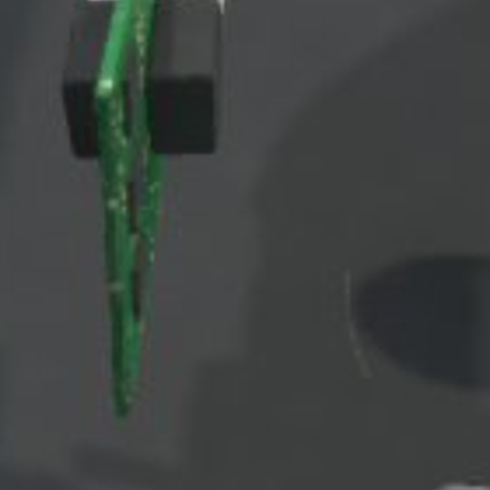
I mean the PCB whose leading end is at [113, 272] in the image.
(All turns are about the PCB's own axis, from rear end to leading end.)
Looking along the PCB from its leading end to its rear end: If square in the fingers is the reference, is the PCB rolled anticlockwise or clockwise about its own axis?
clockwise
